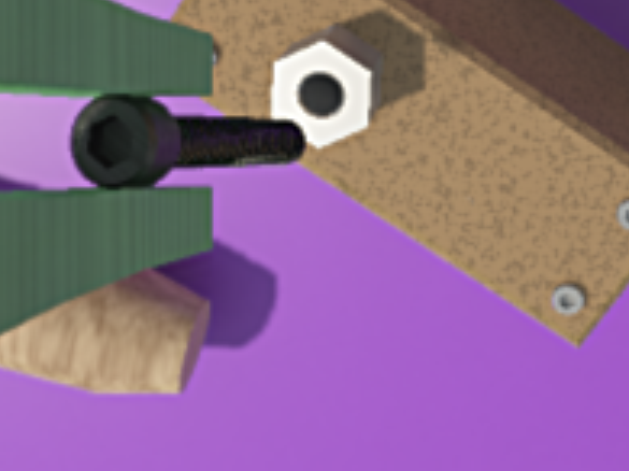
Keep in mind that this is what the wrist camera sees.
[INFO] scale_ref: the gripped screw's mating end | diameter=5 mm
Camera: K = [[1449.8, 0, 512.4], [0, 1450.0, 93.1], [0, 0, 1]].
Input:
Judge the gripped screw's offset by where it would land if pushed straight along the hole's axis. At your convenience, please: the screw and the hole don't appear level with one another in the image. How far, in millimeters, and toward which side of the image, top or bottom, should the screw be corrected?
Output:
Toward the top, 0.7 mm
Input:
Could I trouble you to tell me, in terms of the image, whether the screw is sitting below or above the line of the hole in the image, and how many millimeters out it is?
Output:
Below, 0.7 mm
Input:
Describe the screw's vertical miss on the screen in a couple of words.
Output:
Too far down
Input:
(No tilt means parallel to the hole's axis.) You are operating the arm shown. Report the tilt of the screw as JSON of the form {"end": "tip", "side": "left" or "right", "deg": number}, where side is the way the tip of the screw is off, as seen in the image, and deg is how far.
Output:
{"end": "tip", "side": "right", "deg": 9}
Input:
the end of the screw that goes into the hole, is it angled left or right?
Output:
right
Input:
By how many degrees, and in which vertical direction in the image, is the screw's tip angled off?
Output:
18° down
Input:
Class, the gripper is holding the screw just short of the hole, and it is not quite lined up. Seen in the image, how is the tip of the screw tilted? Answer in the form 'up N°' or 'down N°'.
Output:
down 18°
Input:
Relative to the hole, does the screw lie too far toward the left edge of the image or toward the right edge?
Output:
It lies too far toward the left edge.
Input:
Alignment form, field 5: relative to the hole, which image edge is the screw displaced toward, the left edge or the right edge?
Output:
Left edge
